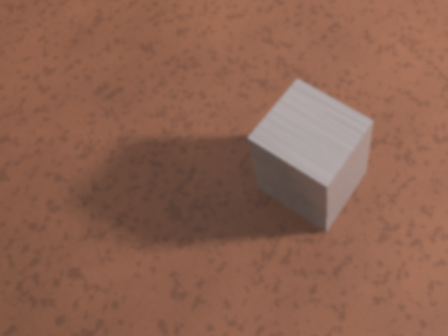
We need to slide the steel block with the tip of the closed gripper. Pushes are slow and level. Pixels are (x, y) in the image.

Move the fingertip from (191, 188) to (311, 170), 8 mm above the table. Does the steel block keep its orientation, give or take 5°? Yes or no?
Yes
